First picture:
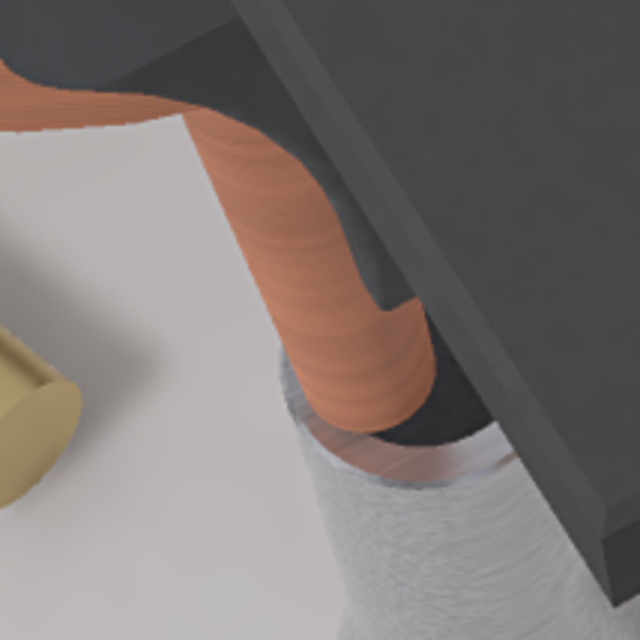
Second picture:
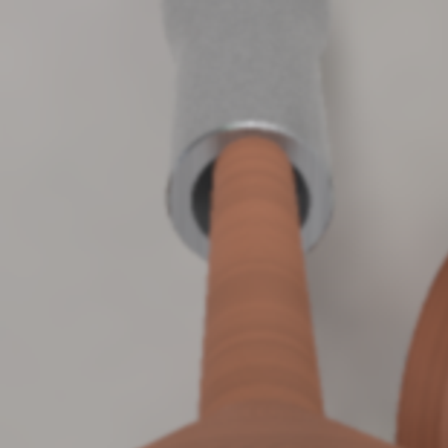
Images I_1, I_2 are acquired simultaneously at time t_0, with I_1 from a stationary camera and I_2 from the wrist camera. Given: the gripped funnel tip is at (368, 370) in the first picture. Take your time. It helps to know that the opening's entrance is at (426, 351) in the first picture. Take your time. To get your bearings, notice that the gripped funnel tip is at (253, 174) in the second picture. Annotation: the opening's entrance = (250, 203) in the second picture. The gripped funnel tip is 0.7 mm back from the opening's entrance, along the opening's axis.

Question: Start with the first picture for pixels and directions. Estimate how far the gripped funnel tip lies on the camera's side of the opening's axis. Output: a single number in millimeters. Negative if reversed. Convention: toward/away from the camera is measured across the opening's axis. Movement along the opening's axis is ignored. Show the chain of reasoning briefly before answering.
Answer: The first picture: leading end at (368, 370), opening at (426, 351)
The second picture: leading end at (253, 174), opening at (250, 203)
Let g be the gap along the axis, d the offset away from the first picture's camera, and s the offset to the right in the first picture
s ≈ -4.0 mm
In the first picture it looks -0.4 mm out along the axis: 0.46 g + 0.89 d + 0.02 s = -0.4
In the second picture it looks 0.4 mm across the axis (right is positive): 0.96 d - 0.27 s = 0.4
Solving: g = 0.7 mm, d = -0.7 mm
So: 0.7
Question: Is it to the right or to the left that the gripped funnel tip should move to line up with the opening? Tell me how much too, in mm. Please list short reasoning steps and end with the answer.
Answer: Leading end at (368, 370), opening at (426, 351)
Gap along the axis ≈ 0.7 mm
Pushed straight in, it lands at (369, 375)
Its miss has a component of 60.9 px to the left
Scale that way ≈ 15.2 px/mm
Offset = 60.9 / 15.2 = 4.0 mm
So: 4.0 mm right
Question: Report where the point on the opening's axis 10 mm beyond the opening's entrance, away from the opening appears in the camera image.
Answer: (410, 280)
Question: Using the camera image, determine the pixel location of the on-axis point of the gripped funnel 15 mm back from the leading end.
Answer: (332, 266)
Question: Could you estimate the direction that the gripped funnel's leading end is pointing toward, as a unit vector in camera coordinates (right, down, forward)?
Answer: [0.07, 0.49, 0.87]
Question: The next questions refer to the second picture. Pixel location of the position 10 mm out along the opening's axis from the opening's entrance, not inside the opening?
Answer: (251, 250)
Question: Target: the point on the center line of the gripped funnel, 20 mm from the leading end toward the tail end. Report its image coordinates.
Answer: (256, 268)
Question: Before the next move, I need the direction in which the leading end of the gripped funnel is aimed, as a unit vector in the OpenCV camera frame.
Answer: [-0.04, -0.69, 0.72]
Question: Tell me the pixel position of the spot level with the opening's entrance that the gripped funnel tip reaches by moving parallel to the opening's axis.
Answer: (253, 171)
